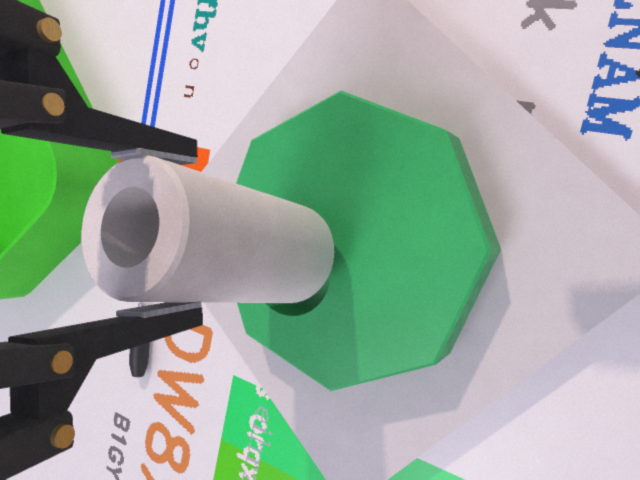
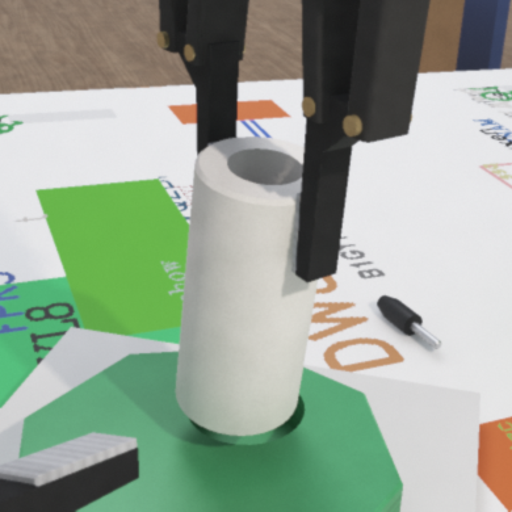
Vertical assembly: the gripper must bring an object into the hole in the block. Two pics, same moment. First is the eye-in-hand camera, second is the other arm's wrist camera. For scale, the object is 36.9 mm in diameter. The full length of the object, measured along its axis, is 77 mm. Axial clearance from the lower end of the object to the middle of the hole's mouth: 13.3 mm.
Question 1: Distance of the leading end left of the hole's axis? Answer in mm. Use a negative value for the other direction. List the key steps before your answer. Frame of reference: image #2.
Leading end at (237, 391), hole at (246, 406)
Gap along the axis ≈ 13.3 mm
Pushed straight in, it lands at (235, 427)
Its miss has a component of 9.3 px left
Scale that way ≈ 3.21 px/mm
Offset = 9.3 / 3.21 = 2.9 mm
So: 2.9

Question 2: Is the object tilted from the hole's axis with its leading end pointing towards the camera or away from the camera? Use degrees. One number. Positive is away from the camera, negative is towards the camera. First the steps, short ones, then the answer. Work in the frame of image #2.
If it were straight, the object would be seen about 55° from end-on
It's seen about 49° from end-on
Its tail end leans 55 - 49 = 6° towards the camera, so its leading end points away from the camera
So: 6

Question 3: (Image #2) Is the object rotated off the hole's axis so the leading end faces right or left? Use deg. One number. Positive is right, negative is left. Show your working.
Leading end at (237, 391)
50 mm back along its center line: (254, 253)
If it were straight, that would be at (243, 242)
The difference has a component of 12.1 px right
At about 3.61 px/mm, that's 12.1 / 3.61 = 3.4 mm
Its tail end leans asin(3.4 / 50) = 4° that way, so its leading end points left
So: -4

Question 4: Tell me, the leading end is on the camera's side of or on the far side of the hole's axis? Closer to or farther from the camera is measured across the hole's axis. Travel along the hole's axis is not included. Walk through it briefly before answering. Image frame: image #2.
Image #2: leading end at (237, 391), hole at (246, 406)
Image #1: leading end at (290, 253), hole at (289, 269)
Let g be the gap along the axis, d the offset away from image #2's camera, and s the offset to the right in image #2
s ≈ -2.9 mm
In image #2 it looks 4.4 mm out along the axis: 0.81 g + 0.59 d = 4.4
In image #1 it looks -6.0 mm across the axis (down is positive): 0.75 d - 0.67 s = -6.0
Solving: g = 13.1 mm, d = -10.6 mm
So: camera's side

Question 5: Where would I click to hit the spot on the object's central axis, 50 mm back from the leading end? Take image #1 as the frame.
(201, 238)

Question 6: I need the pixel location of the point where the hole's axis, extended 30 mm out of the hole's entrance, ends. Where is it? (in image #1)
(245, 275)

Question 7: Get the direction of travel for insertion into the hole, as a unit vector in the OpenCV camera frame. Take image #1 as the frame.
[0.47, -0.02, 0.88]

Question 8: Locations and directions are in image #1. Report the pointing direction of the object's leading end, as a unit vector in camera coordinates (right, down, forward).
[0.47, 0.11, 0.88]

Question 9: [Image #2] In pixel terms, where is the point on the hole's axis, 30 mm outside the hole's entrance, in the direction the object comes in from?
(249, 325)

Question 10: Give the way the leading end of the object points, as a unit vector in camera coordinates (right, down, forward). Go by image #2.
[-0.15, 0.87, 0.48]

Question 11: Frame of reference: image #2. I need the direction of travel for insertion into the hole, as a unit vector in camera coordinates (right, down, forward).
[-0.07, 0.92, 0.39]

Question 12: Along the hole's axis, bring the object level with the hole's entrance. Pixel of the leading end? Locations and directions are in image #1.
(307, 252)
